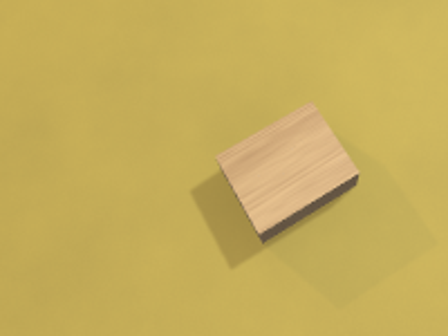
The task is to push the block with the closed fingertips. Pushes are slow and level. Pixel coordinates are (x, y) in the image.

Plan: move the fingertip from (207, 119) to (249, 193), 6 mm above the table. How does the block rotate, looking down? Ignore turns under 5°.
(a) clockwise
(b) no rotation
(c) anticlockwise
c
